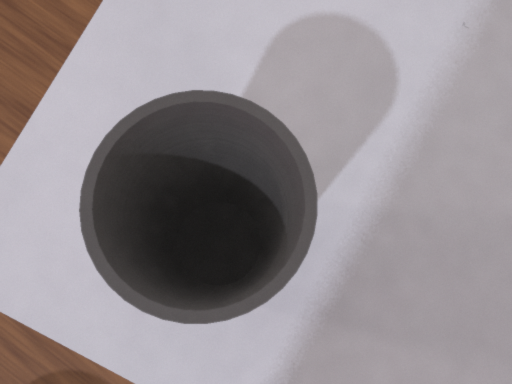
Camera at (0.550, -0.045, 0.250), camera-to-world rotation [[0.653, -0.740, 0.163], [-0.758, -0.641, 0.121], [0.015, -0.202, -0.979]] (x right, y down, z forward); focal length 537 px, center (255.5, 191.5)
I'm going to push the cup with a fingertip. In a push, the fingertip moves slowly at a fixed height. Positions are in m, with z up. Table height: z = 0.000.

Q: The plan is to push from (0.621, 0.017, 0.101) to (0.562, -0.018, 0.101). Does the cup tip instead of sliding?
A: Yes
